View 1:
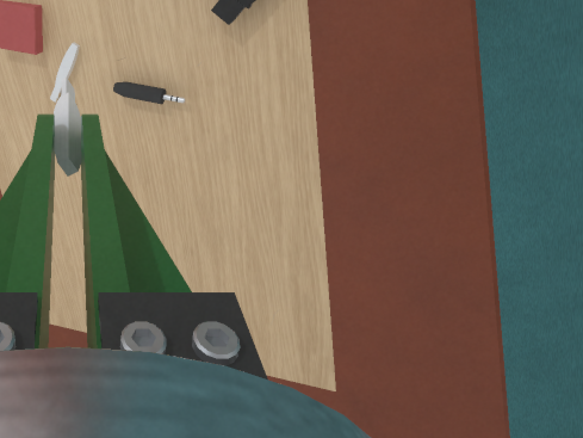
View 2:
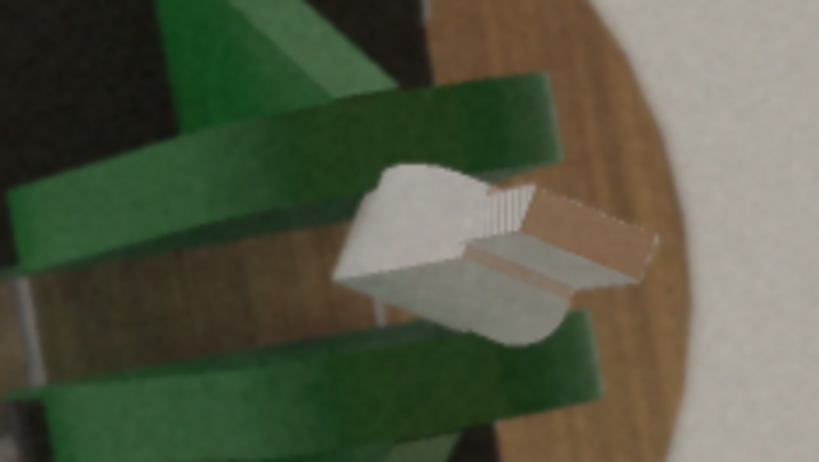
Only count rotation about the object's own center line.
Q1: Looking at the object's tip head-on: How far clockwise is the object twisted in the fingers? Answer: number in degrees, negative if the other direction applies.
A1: 32
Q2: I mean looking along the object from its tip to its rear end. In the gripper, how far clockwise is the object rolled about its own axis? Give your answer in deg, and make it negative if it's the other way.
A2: 32
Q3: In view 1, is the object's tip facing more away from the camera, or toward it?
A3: Away
